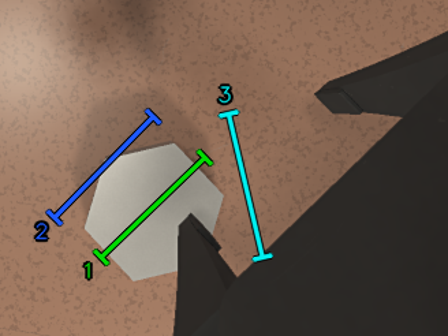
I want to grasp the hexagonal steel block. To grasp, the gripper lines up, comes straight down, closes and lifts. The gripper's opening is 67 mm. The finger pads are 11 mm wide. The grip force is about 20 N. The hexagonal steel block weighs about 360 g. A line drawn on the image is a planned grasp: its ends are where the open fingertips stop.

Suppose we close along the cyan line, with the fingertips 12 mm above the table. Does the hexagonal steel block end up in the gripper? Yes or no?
No
